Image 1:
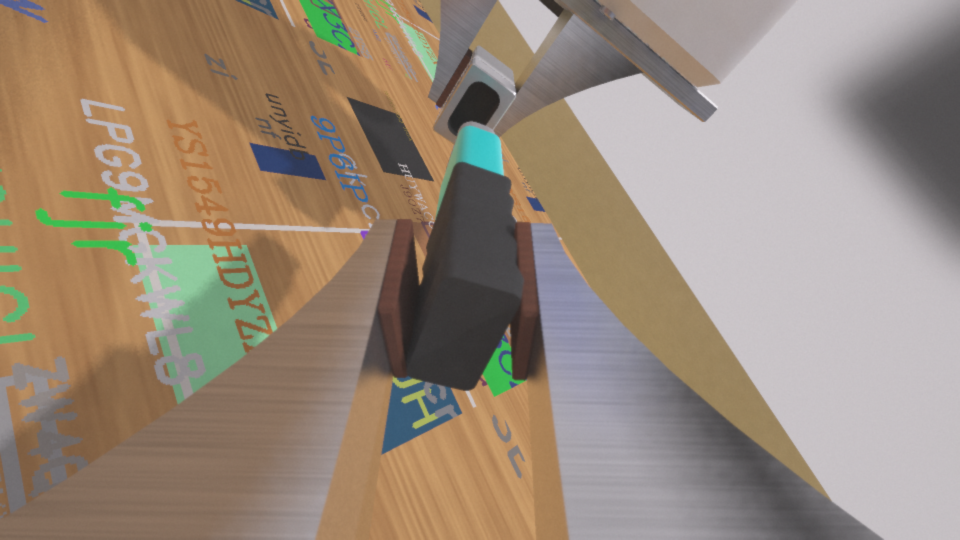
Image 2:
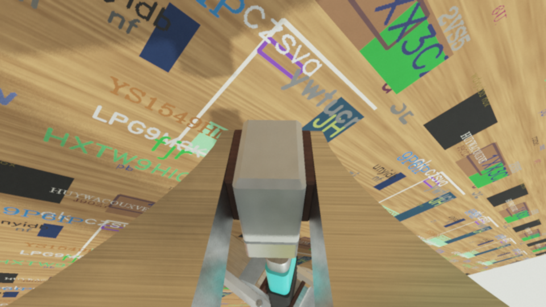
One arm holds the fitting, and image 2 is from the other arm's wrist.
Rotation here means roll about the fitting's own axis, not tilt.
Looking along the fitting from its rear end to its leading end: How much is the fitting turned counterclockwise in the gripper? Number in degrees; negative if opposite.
-18.6
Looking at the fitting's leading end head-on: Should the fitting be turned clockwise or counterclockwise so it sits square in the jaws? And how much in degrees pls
18.6° clockwise
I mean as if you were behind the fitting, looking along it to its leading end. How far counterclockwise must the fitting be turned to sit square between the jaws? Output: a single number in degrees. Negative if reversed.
18.6
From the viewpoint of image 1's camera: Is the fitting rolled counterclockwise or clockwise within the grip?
clockwise
